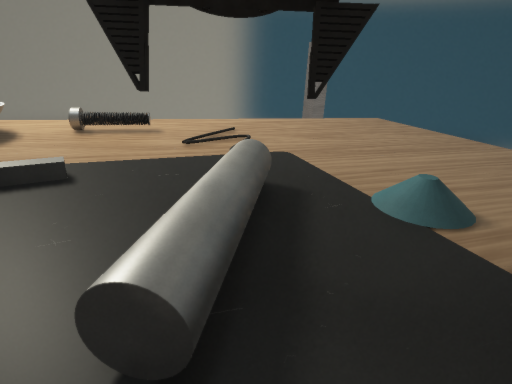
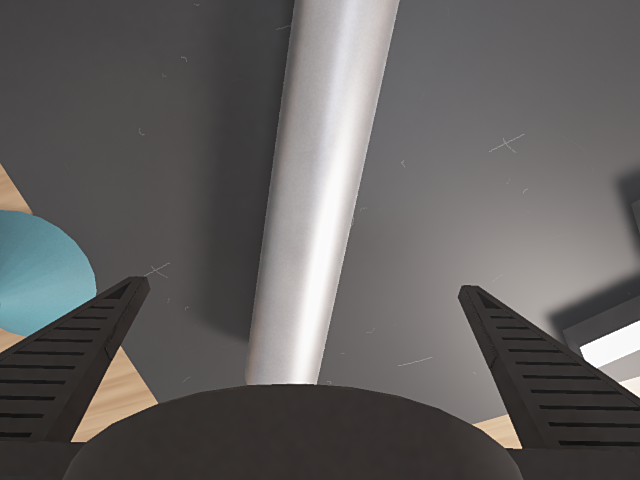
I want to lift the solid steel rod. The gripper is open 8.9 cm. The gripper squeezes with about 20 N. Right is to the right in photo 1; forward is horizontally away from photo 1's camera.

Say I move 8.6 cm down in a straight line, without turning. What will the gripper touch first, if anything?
The table
